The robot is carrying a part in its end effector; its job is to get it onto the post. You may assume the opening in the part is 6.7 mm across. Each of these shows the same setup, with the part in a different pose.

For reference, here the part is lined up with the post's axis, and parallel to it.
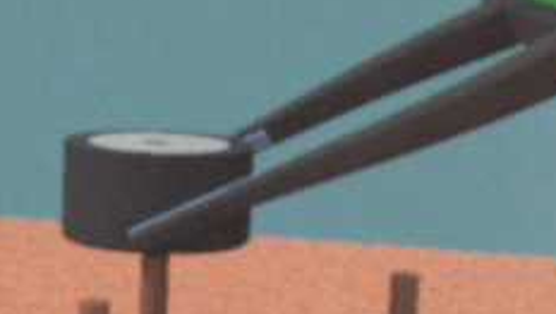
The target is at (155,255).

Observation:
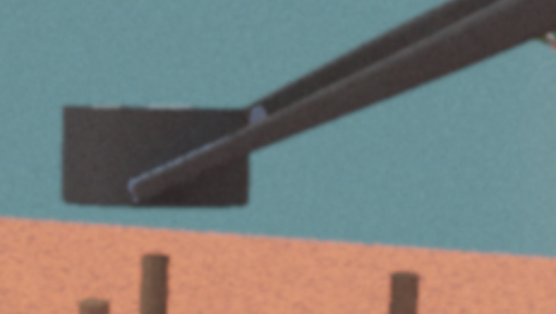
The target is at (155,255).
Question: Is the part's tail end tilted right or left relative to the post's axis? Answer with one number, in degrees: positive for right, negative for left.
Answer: -1
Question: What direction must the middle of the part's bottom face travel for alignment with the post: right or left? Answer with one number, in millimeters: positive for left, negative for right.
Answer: -0.4

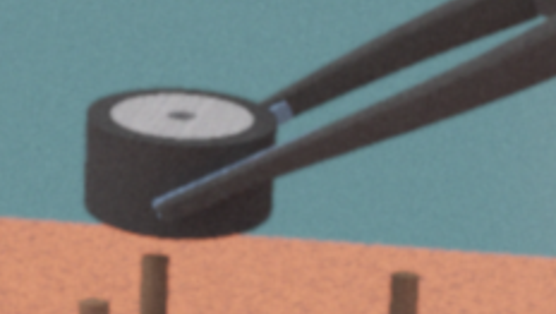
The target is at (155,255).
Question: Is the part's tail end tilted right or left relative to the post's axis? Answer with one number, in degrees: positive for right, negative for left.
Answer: 1
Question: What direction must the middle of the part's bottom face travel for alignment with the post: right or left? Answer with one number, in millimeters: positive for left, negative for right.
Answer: 4.6

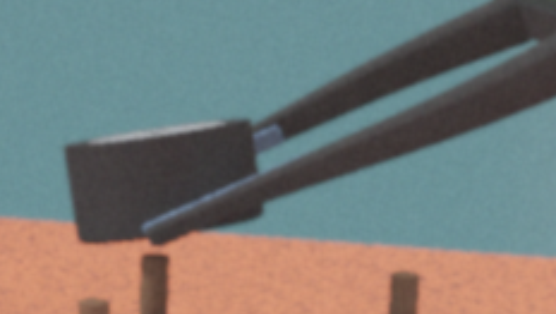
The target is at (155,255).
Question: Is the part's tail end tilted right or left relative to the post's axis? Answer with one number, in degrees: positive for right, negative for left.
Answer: -11
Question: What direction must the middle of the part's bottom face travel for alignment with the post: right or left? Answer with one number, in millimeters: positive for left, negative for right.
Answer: 3.4

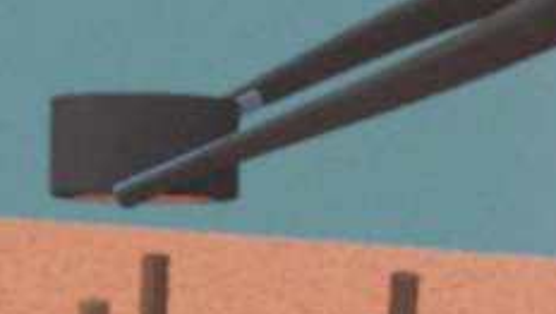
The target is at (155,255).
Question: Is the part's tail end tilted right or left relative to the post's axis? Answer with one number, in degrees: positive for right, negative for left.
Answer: -1
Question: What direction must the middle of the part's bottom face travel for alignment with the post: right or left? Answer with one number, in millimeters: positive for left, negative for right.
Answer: -2.9

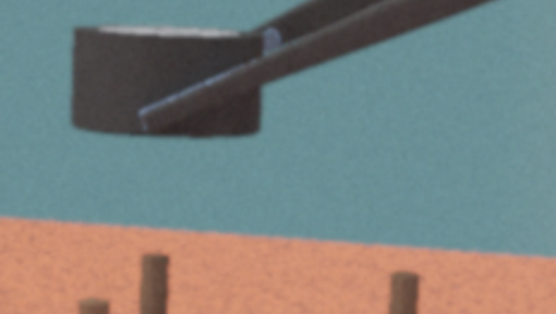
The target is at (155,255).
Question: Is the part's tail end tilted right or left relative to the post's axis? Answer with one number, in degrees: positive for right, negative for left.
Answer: 0
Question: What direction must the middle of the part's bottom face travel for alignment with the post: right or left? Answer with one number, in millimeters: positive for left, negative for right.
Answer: 1.4

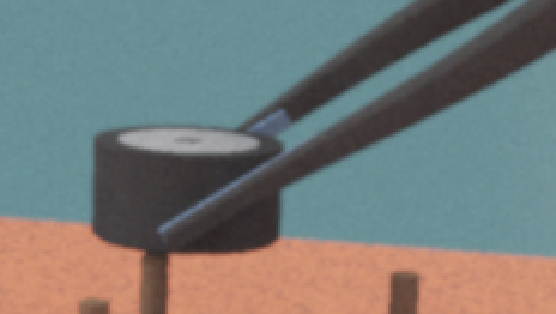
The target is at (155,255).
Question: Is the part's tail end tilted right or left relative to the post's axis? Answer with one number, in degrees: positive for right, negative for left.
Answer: 0
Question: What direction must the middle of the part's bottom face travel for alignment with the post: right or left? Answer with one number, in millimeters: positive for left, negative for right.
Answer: 6.6

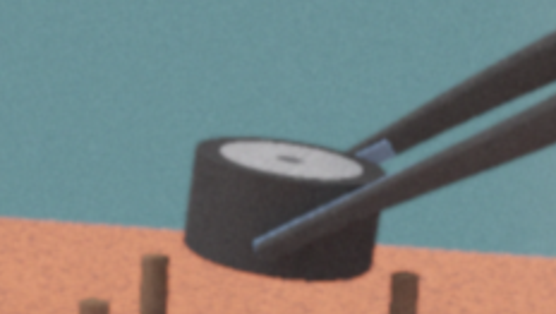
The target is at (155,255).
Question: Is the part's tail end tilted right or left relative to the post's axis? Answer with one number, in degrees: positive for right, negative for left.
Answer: 6
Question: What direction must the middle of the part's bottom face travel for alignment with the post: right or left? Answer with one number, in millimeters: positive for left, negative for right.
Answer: 26.8
